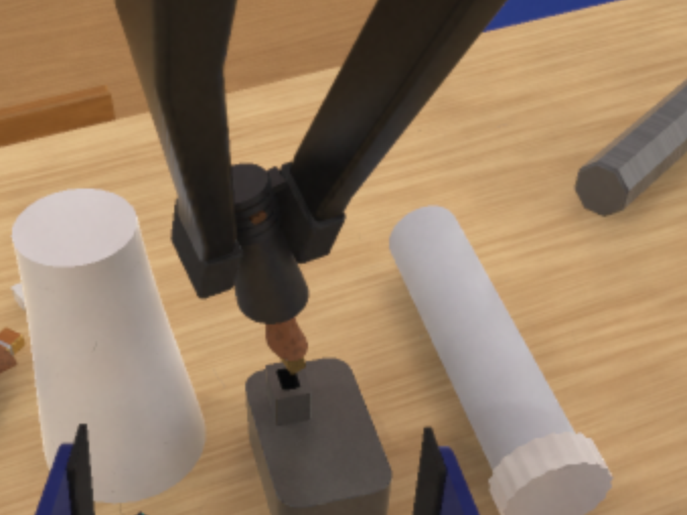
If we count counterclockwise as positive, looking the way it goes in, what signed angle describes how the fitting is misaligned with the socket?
13.8°

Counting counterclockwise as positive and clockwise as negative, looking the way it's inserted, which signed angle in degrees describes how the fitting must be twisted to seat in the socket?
-13.8°

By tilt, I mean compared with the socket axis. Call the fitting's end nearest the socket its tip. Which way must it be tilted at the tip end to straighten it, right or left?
left

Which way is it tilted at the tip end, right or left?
right

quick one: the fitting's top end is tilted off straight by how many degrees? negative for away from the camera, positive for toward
+2.0°

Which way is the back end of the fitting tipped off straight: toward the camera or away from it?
The back end is tipped toward the camera.

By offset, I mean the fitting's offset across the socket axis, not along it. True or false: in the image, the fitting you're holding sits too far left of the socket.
False

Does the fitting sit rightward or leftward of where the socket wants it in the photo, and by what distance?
Rightward, 1.6 mm
